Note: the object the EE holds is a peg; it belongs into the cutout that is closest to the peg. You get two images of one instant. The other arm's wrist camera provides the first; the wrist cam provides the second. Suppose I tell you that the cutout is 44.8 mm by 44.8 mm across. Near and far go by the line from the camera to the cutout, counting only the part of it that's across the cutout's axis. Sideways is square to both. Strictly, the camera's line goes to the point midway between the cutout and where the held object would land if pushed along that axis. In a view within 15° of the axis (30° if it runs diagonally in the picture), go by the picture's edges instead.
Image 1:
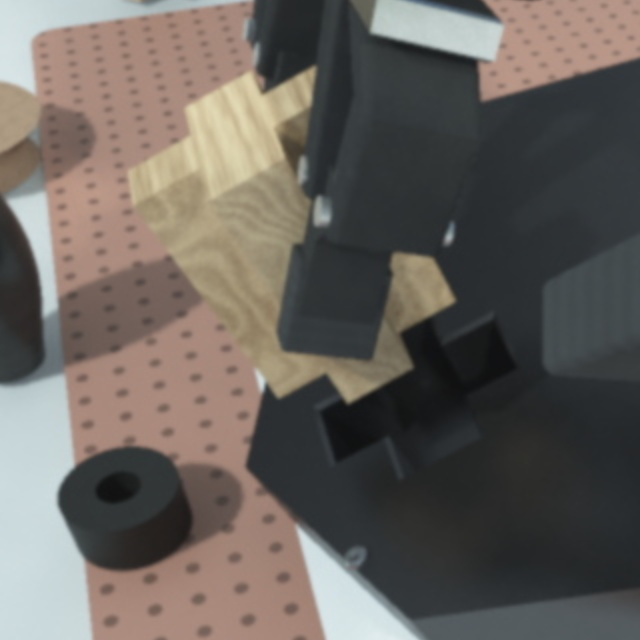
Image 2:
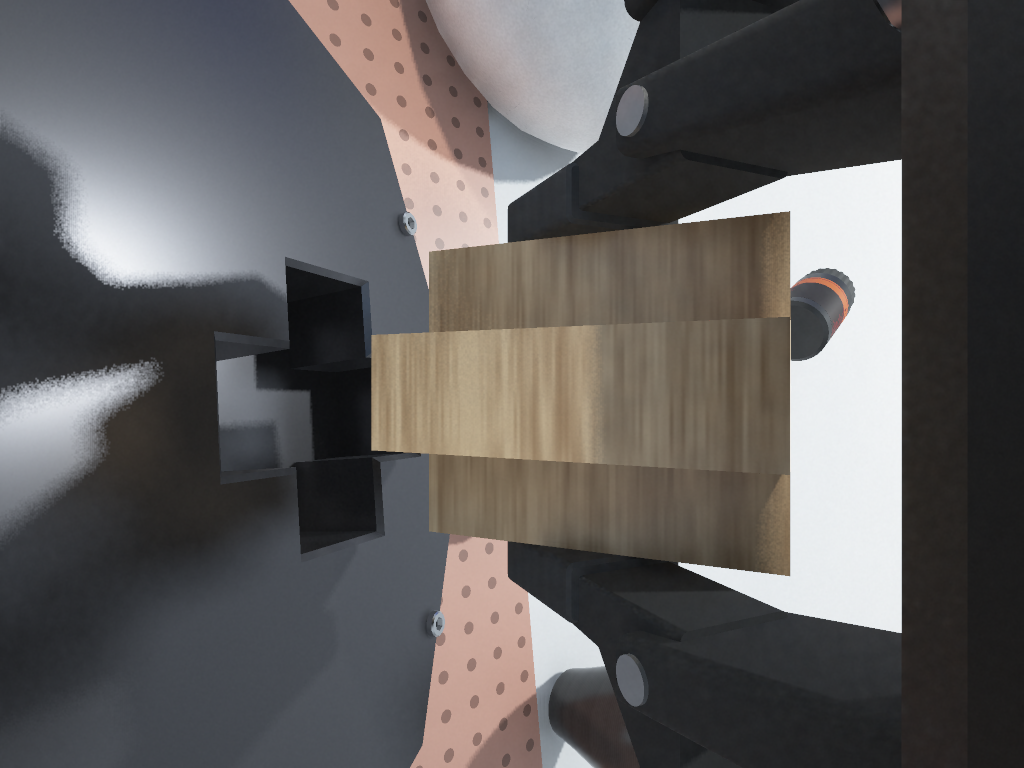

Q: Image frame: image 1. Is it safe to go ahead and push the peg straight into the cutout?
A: No. Swing the peg's tail end 6° towards the camera, pivoting on its leading end. Move the peg 3.1 mm right. Then guide it straight in.
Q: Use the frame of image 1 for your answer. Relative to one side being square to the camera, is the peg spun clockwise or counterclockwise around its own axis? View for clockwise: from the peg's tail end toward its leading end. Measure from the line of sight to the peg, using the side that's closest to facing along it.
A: clockwise
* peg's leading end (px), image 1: [359, 331]
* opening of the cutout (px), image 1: [413, 387]
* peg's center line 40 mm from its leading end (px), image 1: [255, 169]
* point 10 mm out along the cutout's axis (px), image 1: [394, 357]
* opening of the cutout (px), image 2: [338, 406]
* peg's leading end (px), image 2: [454, 390]
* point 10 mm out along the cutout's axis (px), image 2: [387, 401]
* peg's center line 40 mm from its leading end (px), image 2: [721, 392]
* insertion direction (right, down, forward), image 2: [-0.90, 0.10, 0.42]
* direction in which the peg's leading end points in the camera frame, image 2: [-0.91, 0.00, 0.43]
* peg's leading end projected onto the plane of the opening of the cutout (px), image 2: [350, 402]
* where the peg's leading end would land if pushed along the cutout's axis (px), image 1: [402, 395]
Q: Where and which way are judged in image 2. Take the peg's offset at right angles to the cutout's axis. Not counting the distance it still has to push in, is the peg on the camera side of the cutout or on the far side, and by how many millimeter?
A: On the far side, 3.1 mm.
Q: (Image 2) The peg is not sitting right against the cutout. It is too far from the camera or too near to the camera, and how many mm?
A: Too far from the camera, by 3.1 mm.
